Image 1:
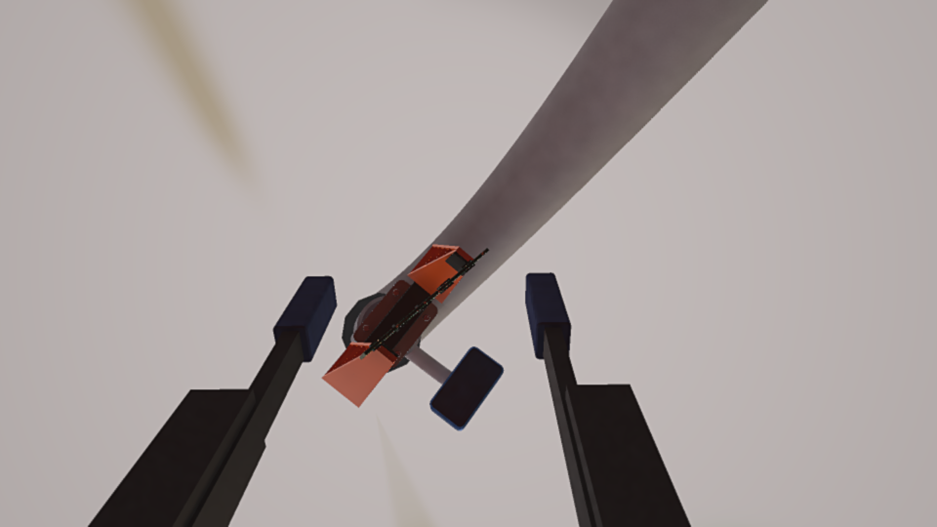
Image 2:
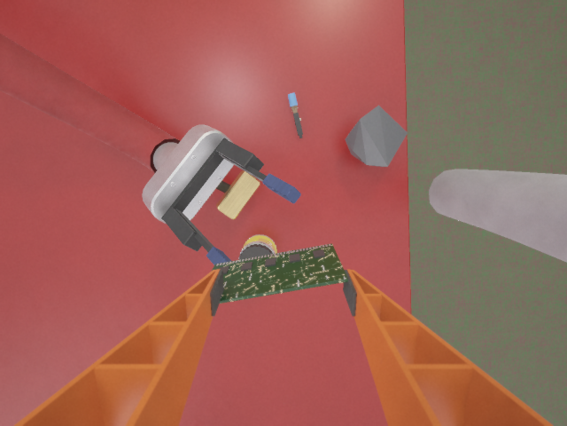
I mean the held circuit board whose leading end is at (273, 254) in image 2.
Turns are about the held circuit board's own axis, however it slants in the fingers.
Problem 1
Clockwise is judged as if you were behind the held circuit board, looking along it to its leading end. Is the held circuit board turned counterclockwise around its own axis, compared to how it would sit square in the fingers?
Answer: Yes
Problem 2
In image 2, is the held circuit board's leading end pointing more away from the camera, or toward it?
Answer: Away
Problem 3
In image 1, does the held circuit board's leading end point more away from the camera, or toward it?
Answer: Toward
